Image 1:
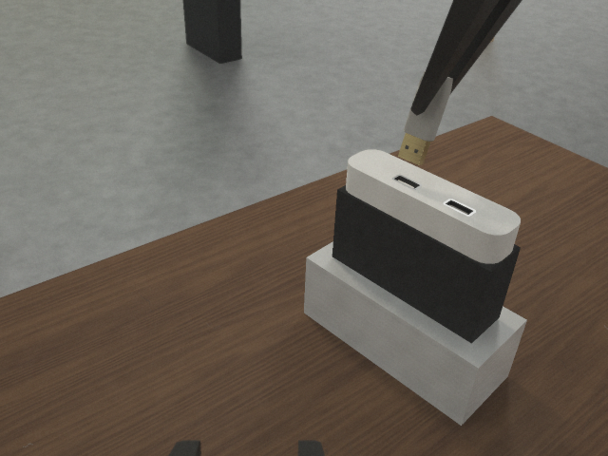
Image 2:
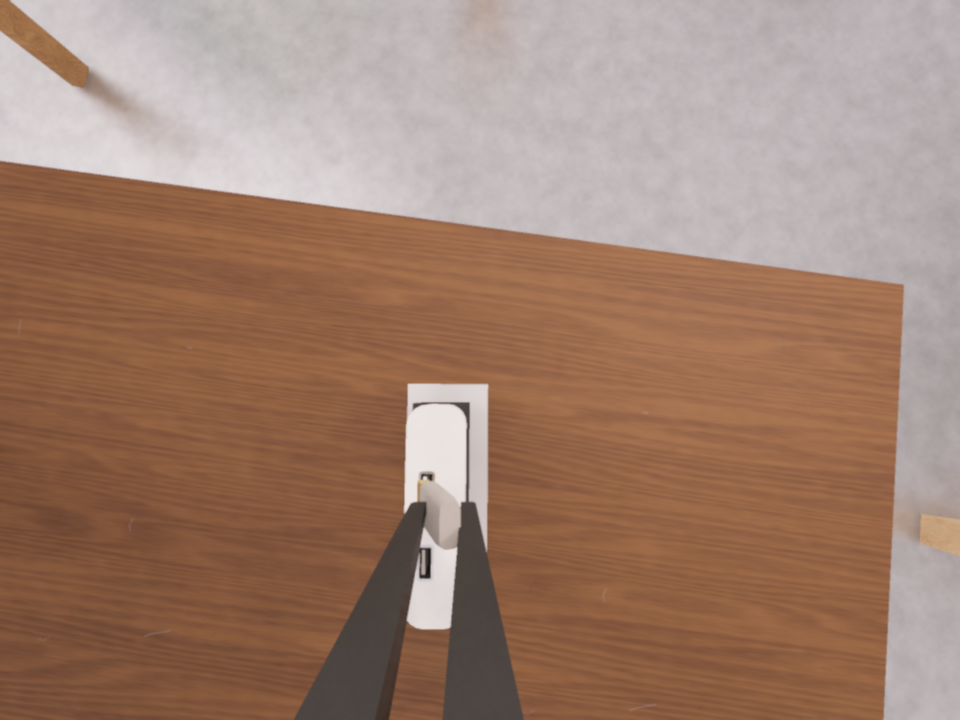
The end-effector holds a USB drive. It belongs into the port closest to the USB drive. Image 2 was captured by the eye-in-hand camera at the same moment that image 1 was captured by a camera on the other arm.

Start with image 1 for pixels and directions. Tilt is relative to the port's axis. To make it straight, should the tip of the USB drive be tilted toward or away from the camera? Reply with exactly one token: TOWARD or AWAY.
AWAY
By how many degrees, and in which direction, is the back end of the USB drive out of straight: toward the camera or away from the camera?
17°, away from the camera
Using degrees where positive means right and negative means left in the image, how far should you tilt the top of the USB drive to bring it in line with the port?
-10°
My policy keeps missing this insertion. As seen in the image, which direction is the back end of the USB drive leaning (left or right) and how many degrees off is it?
Right, 10 degrees
